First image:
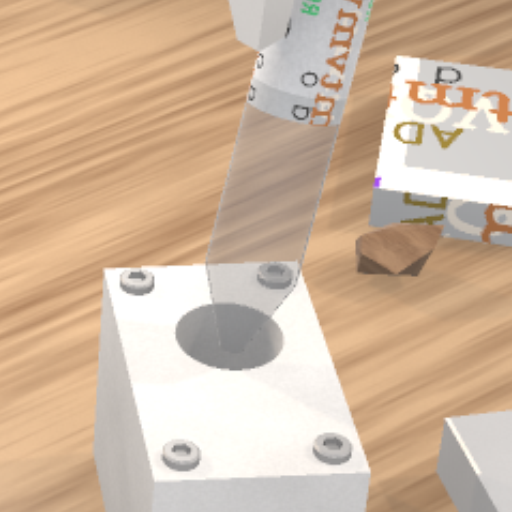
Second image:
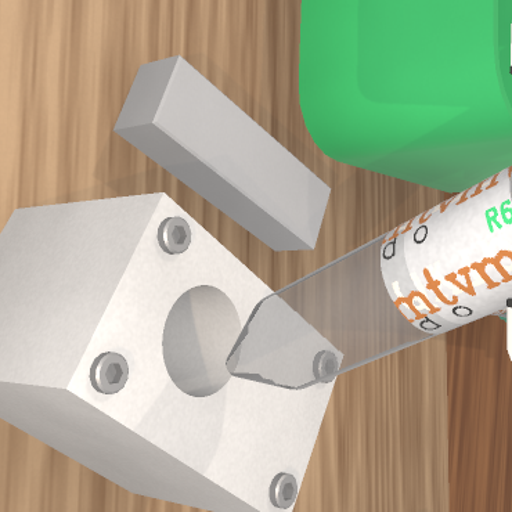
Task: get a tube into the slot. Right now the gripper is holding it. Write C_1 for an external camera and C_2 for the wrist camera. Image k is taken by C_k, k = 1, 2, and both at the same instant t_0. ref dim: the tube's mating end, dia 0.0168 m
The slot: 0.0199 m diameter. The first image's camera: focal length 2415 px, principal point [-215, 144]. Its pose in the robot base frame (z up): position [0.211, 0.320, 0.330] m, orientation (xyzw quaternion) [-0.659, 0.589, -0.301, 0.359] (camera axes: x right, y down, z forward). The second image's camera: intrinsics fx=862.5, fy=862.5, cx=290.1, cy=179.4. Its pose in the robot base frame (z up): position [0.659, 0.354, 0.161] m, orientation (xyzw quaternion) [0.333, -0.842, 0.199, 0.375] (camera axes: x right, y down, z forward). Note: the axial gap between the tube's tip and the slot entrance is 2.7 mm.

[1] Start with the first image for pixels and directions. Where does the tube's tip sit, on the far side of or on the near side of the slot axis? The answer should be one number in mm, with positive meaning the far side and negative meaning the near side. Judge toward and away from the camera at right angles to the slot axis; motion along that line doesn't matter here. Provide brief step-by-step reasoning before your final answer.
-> The first image: tip at [230, 348], slot at [229, 336]
The second image: tip at [235, 365], slot at [203, 340]
Let g be the gap along the axis, d the offset away from the first image's camera, and s the offset to the right in the first image
s ≈ 0.5 mm
In the first image it looks -2.2 mm out along the axis: 0.79 g + 0.62 d = -2.2
In the second image it looks 6.0 mm out along the axis: 0.7 g - 0.55 d + 0.46 s = 6.0
Solving: g = 2.7 mm, d = -7.0 mm
Final answer: -7.0
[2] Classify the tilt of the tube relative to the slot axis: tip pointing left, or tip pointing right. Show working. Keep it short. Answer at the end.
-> Tip at [230, 348]
50 mm back along its center line: [298, 89]
If it were straight, that would be at [253, 120]
The difference has a component of 43.1 px right
At about 5.88 px/mm, that's 43.1 / 5.88 = 7.3 mm
Its back end leans asin(7.3 / 50) = 8° that way, so its tip points left
Final answer: left
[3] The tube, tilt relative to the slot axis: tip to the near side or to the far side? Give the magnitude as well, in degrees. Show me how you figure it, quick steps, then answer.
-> If it were straight, the tube would be seen about 51° from end-on
It's seen about 70° from end-on
Its back end leans 70 - 51 = 19° to the far side, so its tip points to the near side
Final answer: near side, 19°
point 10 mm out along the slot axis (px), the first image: [233, 293]
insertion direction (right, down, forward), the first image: [0.03, 0.83, 0.56]
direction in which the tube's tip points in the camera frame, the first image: [-0.19, 0.94, 0.30]
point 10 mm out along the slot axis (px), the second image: [244, 342]
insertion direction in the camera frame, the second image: [-0.76, 0.08, 0.64]
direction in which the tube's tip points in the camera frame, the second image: [-0.63, 0.42, 0.65]
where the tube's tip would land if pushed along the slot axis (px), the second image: [224, 364]
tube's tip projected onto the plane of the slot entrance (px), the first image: [229, 360]
